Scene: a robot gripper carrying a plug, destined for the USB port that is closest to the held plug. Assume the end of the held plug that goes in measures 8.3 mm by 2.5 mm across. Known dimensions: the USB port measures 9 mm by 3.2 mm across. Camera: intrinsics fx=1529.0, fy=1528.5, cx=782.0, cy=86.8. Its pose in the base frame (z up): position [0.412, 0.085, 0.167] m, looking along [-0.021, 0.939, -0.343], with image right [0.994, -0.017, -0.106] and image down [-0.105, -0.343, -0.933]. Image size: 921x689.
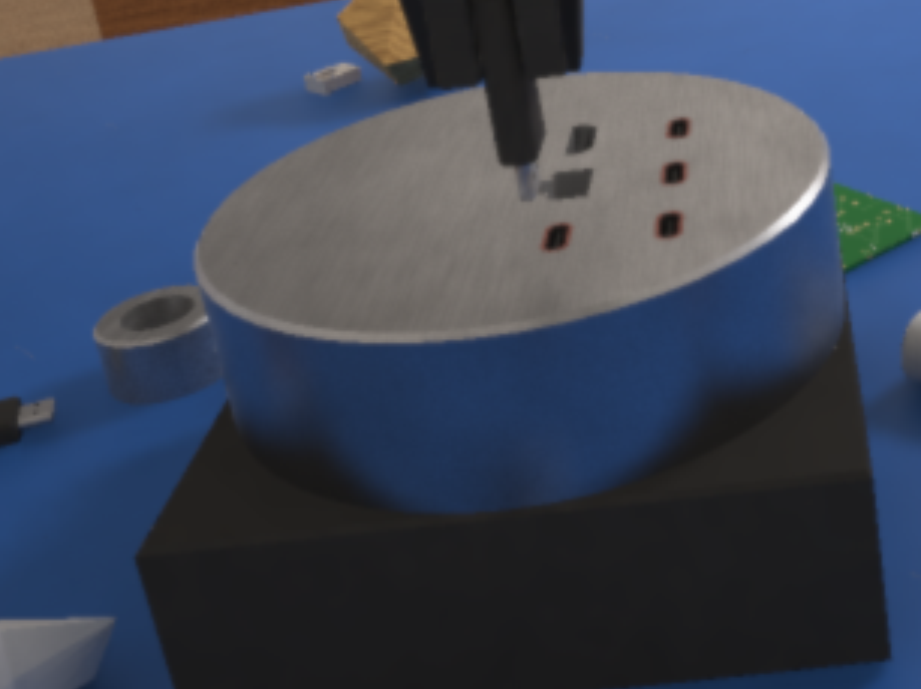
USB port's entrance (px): [556, 237]
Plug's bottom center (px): [530, 191]
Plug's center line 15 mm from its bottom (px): [514, 100]
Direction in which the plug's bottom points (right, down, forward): [0.11, 0.93, 0.34]
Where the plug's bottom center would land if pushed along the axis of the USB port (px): [541, 250]
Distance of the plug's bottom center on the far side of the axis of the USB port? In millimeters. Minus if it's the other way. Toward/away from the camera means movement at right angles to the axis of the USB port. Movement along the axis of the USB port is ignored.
-3.7
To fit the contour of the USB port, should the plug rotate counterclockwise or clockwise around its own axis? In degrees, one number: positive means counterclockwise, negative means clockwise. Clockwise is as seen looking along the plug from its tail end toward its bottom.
0
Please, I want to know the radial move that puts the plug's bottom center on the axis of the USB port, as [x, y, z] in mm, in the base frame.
[1.9, 4.2, 0.0]
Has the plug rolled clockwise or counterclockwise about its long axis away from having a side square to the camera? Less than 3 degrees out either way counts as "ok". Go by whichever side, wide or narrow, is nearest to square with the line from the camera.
Clockwise
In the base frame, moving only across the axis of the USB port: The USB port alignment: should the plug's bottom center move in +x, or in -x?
+x
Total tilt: 0 degrees
